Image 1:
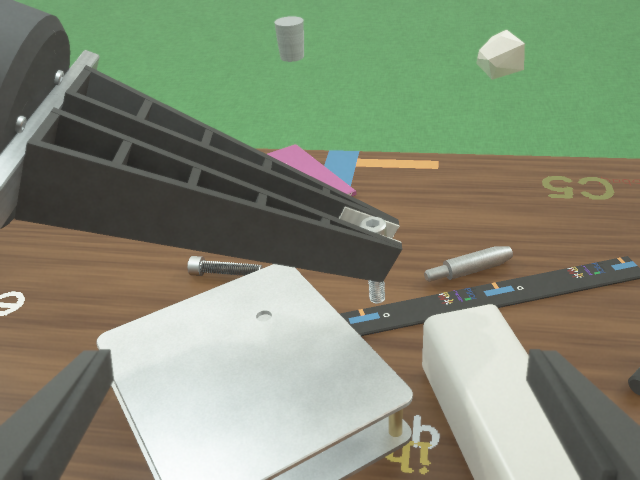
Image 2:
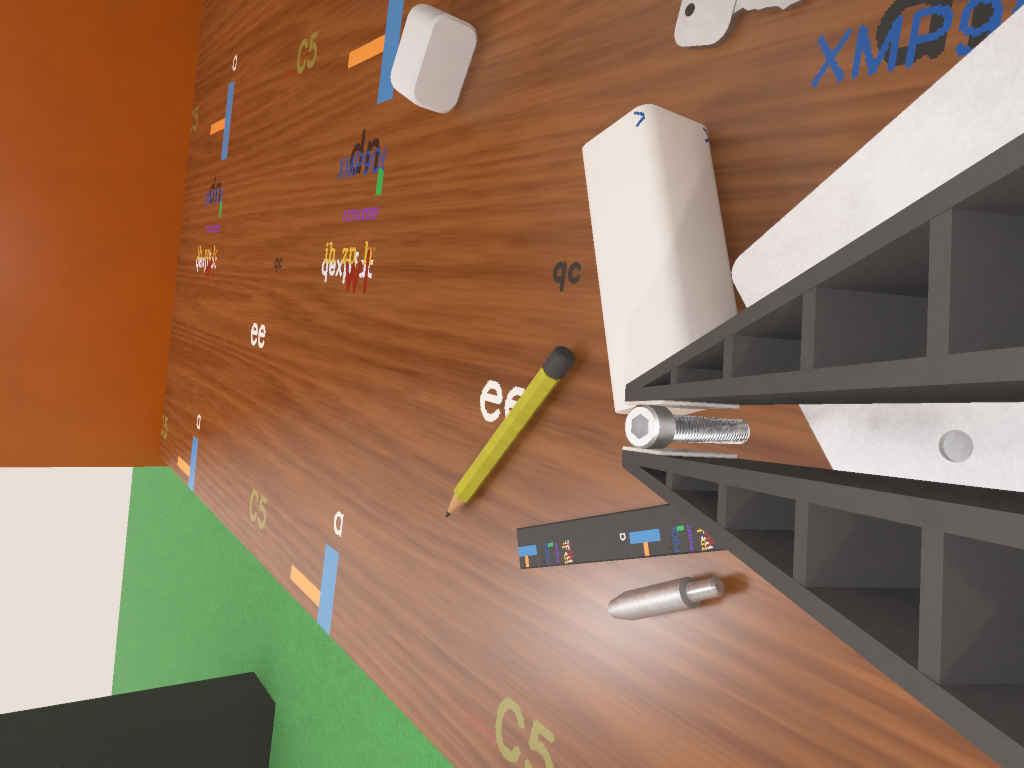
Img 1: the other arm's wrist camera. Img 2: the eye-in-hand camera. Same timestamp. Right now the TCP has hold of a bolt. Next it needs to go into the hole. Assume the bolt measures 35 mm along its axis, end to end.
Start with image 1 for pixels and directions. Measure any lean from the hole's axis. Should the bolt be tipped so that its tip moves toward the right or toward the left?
Its tip should move toward the left.
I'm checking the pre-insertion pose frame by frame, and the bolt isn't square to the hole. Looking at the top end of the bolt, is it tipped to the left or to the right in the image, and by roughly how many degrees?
To the left, about 2.0°
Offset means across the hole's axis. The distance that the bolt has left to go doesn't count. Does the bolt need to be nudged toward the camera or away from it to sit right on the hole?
Away from it
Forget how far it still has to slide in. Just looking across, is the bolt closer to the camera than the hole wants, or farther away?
closer
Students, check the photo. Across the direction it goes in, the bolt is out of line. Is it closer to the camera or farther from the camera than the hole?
Closer
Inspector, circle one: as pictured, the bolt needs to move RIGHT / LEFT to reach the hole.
Left
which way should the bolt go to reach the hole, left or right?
left
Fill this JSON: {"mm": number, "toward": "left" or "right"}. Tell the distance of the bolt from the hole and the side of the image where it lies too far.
{"mm": 44.1, "toward": "right"}
